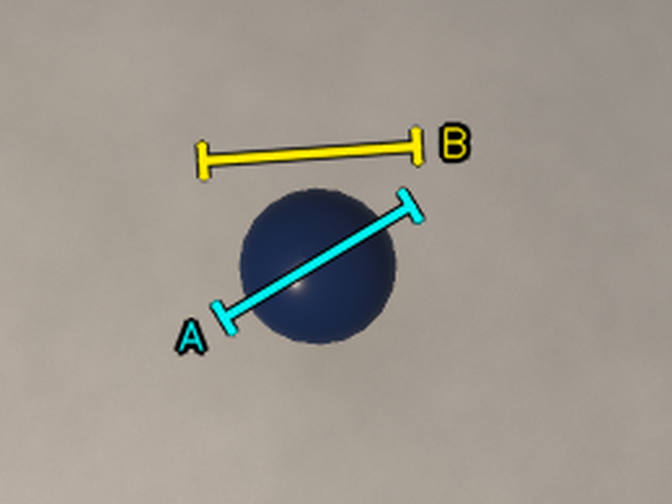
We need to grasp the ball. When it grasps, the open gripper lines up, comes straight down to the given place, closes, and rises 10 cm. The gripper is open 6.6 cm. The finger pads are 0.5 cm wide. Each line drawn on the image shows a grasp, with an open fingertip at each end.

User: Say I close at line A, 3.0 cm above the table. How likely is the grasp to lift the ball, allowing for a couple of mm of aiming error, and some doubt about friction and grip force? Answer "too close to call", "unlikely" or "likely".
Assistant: likely
